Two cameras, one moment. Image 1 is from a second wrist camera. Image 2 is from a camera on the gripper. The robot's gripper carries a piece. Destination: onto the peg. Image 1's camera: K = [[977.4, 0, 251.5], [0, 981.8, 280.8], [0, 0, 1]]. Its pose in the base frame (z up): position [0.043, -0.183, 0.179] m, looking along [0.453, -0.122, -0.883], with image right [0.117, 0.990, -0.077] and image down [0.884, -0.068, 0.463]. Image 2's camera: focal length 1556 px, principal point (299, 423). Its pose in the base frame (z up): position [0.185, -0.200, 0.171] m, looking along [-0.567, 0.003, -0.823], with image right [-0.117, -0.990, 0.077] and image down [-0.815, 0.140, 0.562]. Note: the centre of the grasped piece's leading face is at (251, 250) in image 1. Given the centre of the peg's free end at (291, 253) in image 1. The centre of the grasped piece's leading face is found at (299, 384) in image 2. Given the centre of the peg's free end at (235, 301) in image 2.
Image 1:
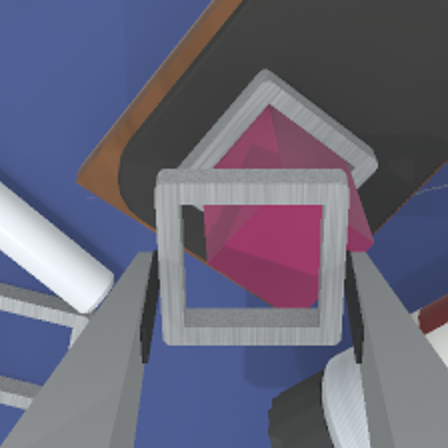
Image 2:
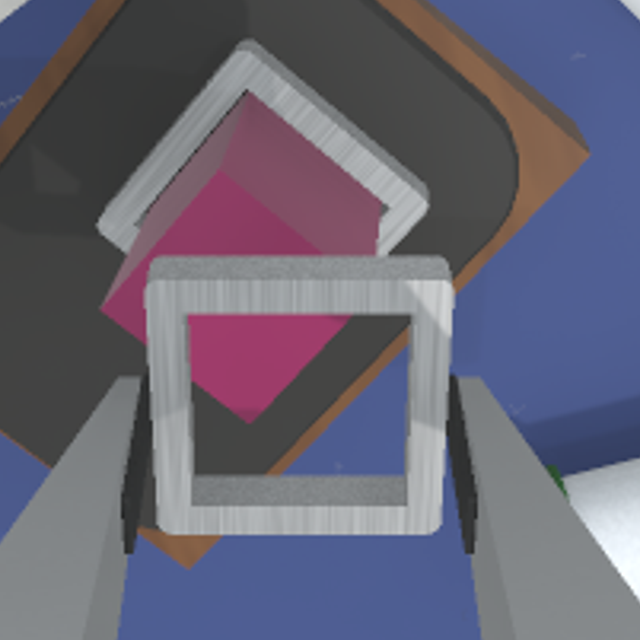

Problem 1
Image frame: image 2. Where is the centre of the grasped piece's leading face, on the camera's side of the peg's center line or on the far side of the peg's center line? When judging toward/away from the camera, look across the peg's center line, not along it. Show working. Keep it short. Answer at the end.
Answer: Image 2: leading end at (299, 384), peg at (235, 301)
Image 1: leading end at (251, 250), peg at (291, 253)
Let g be the gap along the axis, d the offset away from image 2's camera, and s the offset to the right in image 2
s ≈ 7.8 mm
In image 2 it looks 5.7 mm out along the axis: 0.4 g + 0.92 d - 0.06 s = 5.7
In image 1 it looks -1.6 mm out along the axis: 0.56 g - 0.76 d - 0.33 s = -1.6
Solving: g = 6.8 mm, d = 3.7 mm
Answer: Far side
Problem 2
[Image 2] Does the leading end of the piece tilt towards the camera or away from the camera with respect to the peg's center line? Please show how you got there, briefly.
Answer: Leading end at (299, 384)
10 mm back along its center line: (299, 440)
If it were straight, that would be at (290, 433)
The difference has a component of 5.1 px away from the camera
At about 9.99 px/mm, that's 5.1 / 9.99 = 0.5 mm
Its back end leans asin(0.5 / 10) = 3° that way, so its leading end points towards the camera
Answer: Towards
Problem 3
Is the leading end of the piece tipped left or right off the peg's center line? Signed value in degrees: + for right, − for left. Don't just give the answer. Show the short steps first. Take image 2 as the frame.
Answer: Leading end at (299, 384)
10 mm back along its center line: (299, 440)
If it were straight, that would be at (290, 433)
The difference has a component of 10.3 px right
At about 11.28 px/mm, that's 10.3 / 11.28 = 0.9 mm
Its back end leans asin(0.9 / 10) = 5° that way, so its leading end points left
Answer: -5
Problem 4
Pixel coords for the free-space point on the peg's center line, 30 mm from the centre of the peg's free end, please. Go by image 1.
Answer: (315, 377)
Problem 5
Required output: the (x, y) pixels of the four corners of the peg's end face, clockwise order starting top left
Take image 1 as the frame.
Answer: (284, 179), (374, 243), (296, 320), (207, 263)
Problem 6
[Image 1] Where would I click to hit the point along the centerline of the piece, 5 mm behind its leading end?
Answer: (251, 267)
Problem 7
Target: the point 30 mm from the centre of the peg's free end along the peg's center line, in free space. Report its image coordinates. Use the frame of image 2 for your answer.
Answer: (192, 446)
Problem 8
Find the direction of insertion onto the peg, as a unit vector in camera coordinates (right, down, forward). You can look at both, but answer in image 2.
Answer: [0.08, -0.45, 0.89]
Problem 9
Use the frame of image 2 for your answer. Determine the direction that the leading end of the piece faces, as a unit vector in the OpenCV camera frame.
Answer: [0.00, -0.52, 0.86]
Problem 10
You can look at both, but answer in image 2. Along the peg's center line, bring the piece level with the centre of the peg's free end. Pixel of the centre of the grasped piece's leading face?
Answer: (304, 354)
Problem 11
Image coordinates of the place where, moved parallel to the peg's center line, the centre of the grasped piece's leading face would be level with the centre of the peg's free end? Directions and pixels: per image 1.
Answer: (248, 226)
